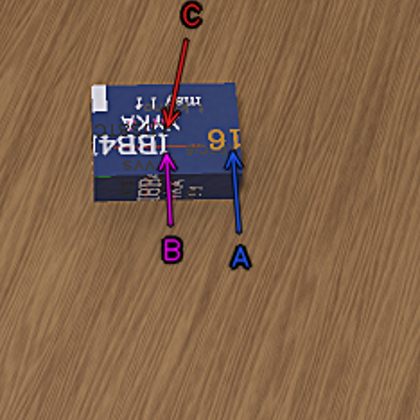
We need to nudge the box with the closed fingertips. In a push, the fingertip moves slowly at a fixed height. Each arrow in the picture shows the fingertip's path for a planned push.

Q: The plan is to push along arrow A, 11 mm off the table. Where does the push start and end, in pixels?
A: From [239, 231] to [232, 153]

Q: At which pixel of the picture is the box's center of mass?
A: [164, 142]

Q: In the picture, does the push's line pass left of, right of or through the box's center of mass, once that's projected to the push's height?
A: Right of it

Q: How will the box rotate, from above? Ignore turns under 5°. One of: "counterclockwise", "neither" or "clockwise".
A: counterclockwise
